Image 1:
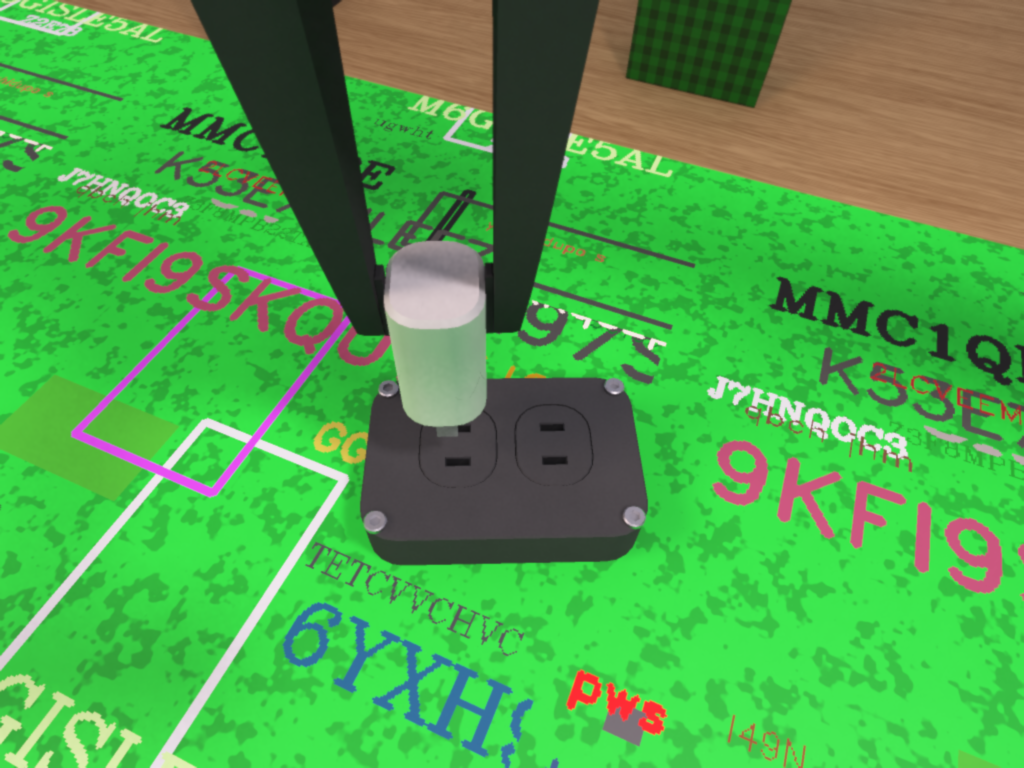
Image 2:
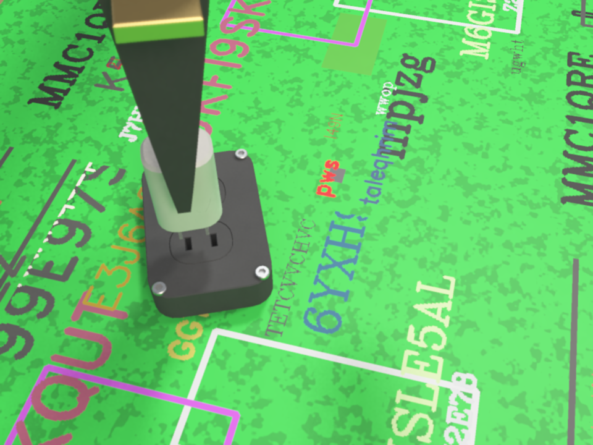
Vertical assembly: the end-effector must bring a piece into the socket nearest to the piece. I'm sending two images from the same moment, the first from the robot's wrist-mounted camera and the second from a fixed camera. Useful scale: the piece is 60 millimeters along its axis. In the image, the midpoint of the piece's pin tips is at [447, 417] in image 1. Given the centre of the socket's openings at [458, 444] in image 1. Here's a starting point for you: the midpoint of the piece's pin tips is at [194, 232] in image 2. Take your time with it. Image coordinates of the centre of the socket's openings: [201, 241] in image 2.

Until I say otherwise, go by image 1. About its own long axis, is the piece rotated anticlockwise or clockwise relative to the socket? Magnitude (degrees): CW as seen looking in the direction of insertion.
anticlockwise, 1.1 degrees
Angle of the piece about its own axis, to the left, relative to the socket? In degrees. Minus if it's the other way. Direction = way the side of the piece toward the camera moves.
-1.1
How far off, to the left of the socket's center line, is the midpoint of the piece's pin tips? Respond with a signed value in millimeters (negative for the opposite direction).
2.6
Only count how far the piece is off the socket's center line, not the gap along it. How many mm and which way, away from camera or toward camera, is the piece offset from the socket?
2.5 mm away from the camera.
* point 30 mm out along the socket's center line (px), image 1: [454, 389]
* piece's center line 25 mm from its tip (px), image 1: [443, 368]
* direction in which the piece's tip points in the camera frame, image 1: [-0.02, 0.60, 0.80]
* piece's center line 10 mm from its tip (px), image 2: [191, 219]
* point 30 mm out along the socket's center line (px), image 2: [193, 204]
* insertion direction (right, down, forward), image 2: [0.01, 0.60, 0.80]
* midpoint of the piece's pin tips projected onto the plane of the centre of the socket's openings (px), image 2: [197, 246]
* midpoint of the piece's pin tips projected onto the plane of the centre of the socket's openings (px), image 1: [449, 438]
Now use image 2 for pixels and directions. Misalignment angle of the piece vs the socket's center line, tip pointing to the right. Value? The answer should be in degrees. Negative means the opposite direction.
0.0
